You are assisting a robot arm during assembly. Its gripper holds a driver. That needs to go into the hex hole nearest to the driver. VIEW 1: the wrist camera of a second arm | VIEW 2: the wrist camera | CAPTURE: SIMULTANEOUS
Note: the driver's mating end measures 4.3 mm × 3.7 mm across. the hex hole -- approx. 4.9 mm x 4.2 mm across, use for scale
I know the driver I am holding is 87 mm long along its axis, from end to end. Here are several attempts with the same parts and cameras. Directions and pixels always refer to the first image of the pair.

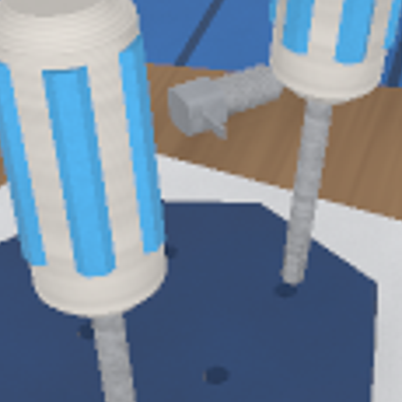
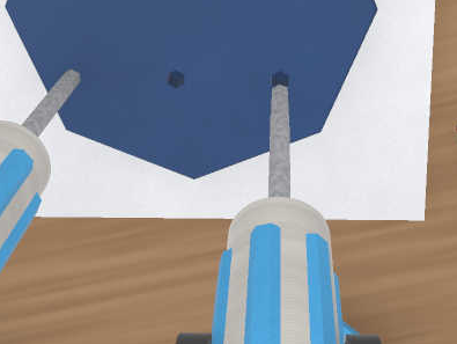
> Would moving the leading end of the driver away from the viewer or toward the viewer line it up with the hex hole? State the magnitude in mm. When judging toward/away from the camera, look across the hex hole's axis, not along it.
away, 1 mm

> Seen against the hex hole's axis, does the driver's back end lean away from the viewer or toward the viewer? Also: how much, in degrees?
toward, 4°
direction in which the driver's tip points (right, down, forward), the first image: [-0.11, 0.74, 0.66]

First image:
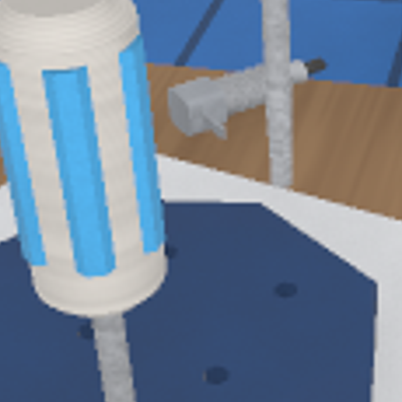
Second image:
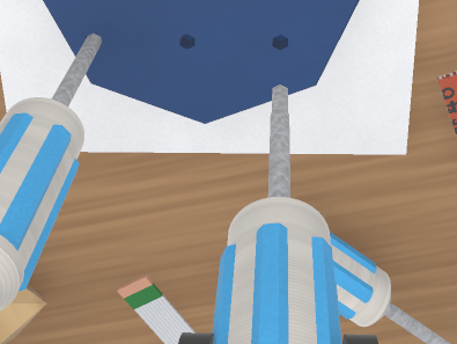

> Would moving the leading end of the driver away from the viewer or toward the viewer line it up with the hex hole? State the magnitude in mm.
0 mm

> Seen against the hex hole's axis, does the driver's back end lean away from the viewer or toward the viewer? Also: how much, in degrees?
0°
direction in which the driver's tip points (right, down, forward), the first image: [0.03, 0.79, 0.61]

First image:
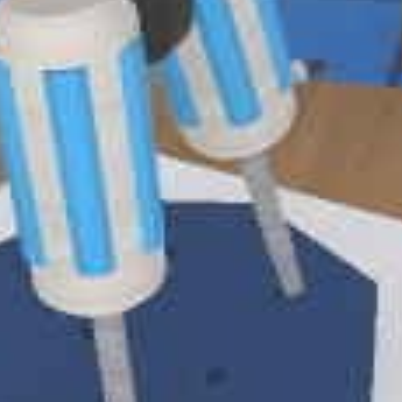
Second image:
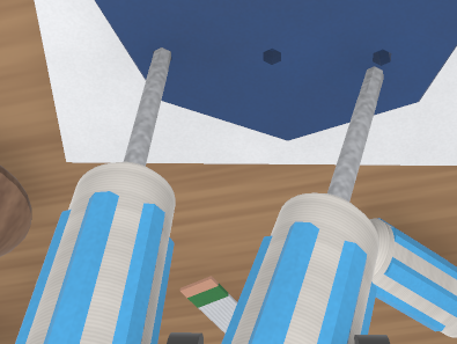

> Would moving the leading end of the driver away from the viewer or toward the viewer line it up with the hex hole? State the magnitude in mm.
away, 3 mm

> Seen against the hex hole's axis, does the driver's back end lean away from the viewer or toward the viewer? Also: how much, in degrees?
toward, 15°
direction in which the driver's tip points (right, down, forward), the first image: [0.19, 0.60, 0.78]
